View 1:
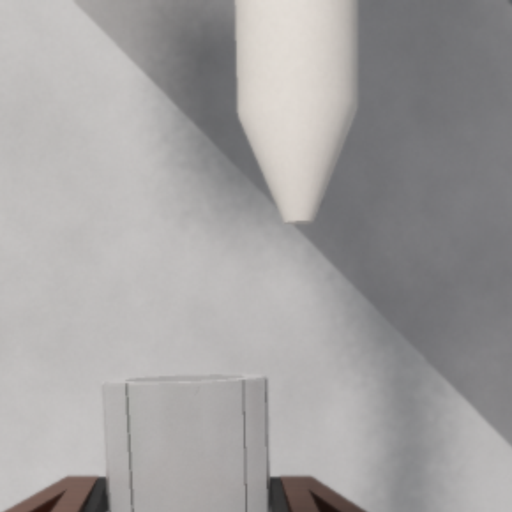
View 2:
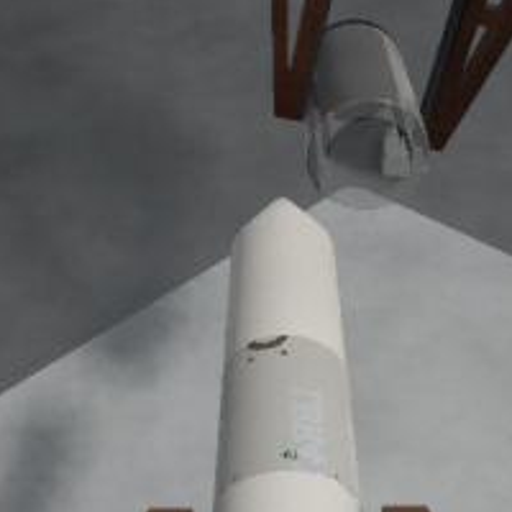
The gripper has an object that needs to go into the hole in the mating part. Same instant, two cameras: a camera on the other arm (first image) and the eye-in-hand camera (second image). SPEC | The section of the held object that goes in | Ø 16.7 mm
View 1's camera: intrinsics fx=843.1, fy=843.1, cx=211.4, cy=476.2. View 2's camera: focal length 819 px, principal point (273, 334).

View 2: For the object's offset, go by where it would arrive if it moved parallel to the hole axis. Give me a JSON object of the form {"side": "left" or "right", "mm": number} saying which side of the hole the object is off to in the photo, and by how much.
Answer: {"side": "left", "mm": 16.9}
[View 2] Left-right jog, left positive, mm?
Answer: -16.9 mm
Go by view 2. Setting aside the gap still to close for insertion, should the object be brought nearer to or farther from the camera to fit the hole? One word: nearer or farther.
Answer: farther
